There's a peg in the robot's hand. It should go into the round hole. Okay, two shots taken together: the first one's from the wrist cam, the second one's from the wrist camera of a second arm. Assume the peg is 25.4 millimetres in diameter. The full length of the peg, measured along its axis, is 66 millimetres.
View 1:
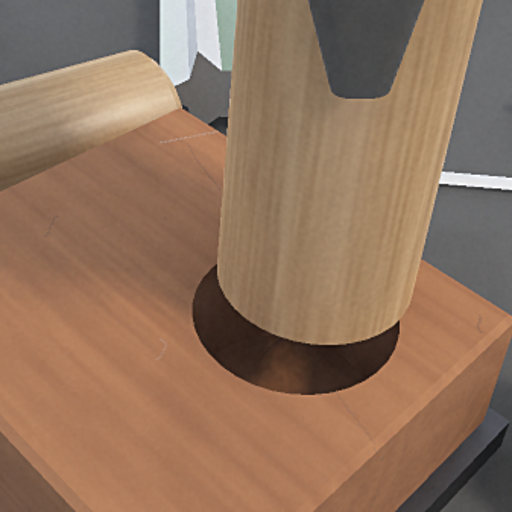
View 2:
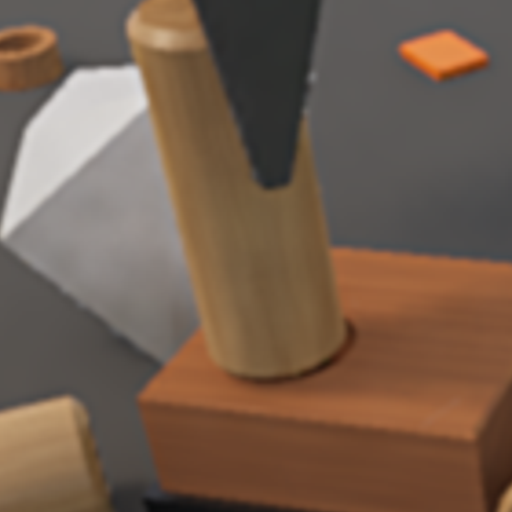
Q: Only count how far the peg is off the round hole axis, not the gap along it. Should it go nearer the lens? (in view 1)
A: Yes
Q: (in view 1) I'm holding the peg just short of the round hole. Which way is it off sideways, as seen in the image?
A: Right.
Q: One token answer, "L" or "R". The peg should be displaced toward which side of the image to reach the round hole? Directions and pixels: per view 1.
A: L
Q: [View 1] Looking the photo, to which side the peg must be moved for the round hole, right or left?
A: Left
